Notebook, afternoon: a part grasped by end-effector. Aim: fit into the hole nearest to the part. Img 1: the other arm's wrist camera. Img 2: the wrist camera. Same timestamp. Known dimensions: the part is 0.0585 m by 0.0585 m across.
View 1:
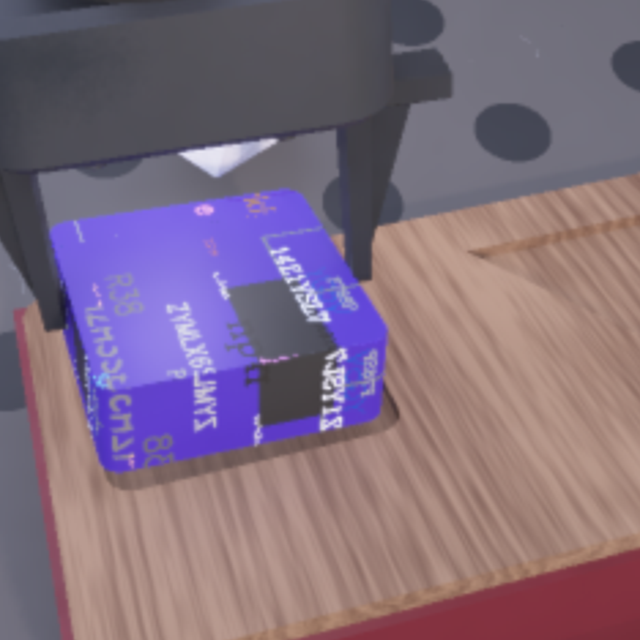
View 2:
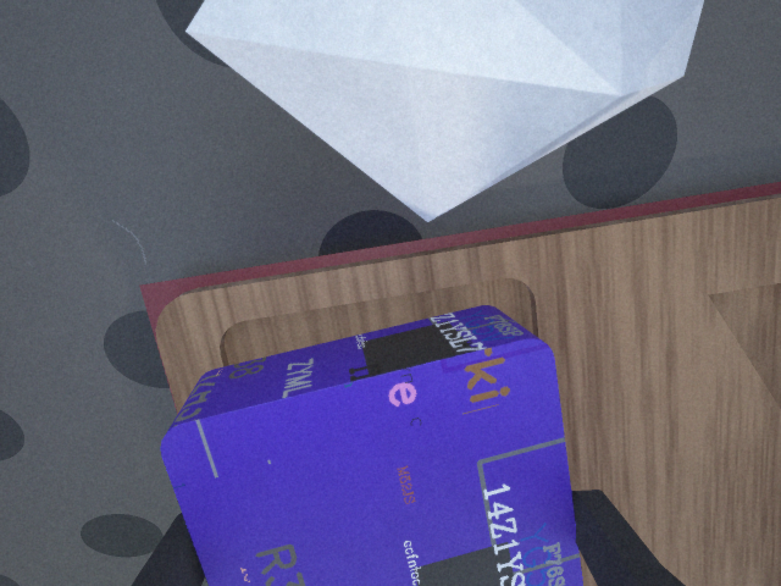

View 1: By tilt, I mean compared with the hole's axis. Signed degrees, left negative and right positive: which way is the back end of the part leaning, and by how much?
+4.6°
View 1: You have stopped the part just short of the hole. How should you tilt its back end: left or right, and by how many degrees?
Left, 4.6°
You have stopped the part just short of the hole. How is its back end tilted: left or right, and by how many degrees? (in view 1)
Right, 4.6°
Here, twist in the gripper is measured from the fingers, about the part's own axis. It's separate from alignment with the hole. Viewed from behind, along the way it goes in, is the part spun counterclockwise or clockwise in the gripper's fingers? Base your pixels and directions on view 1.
counterclockwise
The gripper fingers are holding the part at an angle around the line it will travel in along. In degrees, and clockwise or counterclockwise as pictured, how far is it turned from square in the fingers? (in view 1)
9.1 degrees, counterclockwise
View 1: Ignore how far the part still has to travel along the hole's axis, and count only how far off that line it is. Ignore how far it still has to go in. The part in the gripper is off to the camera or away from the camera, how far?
To the camera, 3 mm.
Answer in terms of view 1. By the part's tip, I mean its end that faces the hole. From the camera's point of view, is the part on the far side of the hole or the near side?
The near side
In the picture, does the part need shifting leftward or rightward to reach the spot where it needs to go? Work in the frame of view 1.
It needs shifting rightward.
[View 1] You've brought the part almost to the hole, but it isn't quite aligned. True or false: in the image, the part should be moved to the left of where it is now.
False
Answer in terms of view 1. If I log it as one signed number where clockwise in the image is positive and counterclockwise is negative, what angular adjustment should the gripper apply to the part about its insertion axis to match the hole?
2.7°
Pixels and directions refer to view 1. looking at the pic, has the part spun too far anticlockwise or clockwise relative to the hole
anticlockwise
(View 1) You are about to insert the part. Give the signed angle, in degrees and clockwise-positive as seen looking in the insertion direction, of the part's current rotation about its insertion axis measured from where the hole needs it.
-2.7°
